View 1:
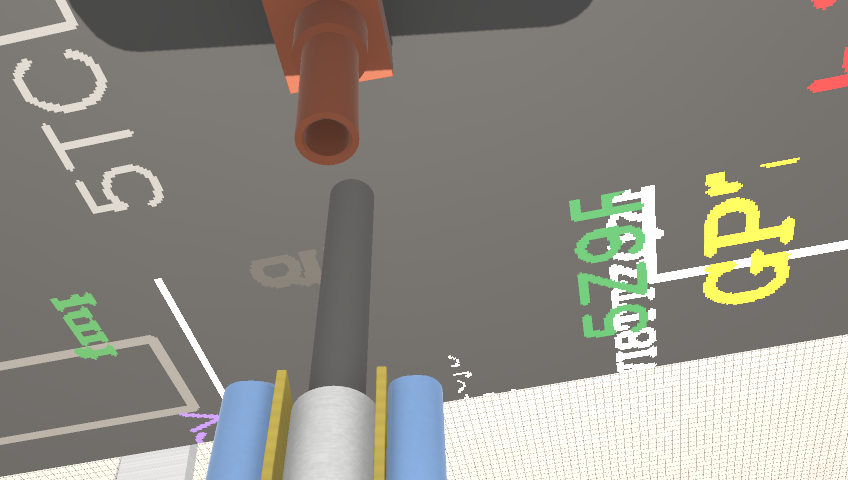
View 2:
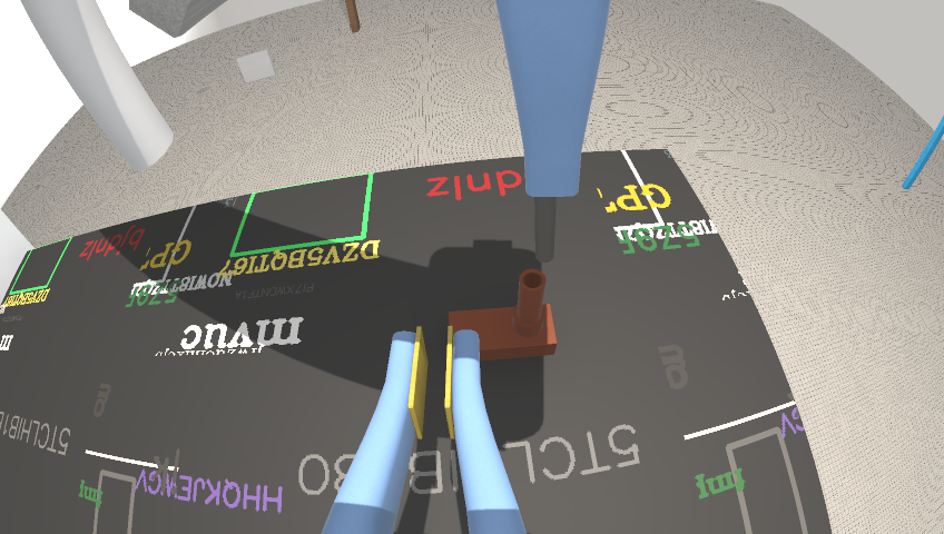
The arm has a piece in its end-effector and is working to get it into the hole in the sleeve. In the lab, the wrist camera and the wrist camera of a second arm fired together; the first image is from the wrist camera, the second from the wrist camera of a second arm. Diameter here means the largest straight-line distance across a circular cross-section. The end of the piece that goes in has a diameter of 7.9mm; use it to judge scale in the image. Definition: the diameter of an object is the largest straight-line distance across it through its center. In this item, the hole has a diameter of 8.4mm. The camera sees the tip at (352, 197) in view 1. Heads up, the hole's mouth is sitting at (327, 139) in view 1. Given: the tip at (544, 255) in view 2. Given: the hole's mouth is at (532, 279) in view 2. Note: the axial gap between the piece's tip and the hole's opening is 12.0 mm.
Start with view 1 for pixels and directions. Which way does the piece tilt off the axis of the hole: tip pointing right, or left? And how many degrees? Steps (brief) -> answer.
Tip at (352, 197)
50 mm back along its center line: (335, 414)
If it were straight, that would be at (351, 429)
The difference has a component of 16.8 px left
At about 7.42 px/mm, that's 16.8 / 7.42 = 2.3 mm
Its rear end leans asin(2.3 / 50) = 3° that way, so its tip points right
So: 3 deg right
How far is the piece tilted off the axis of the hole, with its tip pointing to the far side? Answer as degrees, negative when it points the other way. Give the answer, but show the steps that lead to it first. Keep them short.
Tip at (352, 197)
50 mm back along its center line: (335, 414)
If it were straight, that would be at (351, 429)
The difference has a component of 13.8 px to the near side
At about 4.49 px/mm, that's 13.8 / 4.49 = 3.1 mm
Its rear end leans asin(3.1 / 50) = 4° that way, so its tip points to the far side
So: 4
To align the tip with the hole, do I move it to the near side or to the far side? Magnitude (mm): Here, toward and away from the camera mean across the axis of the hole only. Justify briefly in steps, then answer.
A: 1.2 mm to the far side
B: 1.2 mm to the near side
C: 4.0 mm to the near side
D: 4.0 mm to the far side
View 1: tip at (352, 197), hole at (327, 139)
View 2: tip at (544, 255), hole at (532, 279)
Let g be the gap along the axis, d the offset away from view 1's camera, and s the offset to the right in view 1
s ≈ 4.8 mm
In view 1 it looks 10.0 mm out along the axis: 0.58 g + 0.81 d - 0.02 s = 10.0
In view 2 it looks 4.0 mm across the axis (right is positive): 1.0 d + 0.01 s = 4.0
Solving: g = 11.9 mm, d = 4.0 mm
So: C
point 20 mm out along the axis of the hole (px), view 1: (324, 208)
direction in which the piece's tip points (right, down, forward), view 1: [-0.01, -0.62, 0.78]
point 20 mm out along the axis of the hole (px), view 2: (535, 250)
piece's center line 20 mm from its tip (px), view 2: (545, 224)
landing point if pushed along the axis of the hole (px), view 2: (542, 271)
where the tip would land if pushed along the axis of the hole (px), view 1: (352, 157)
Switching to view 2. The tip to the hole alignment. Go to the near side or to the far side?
near side
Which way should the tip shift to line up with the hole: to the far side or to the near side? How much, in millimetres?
4.8 mm to the near side
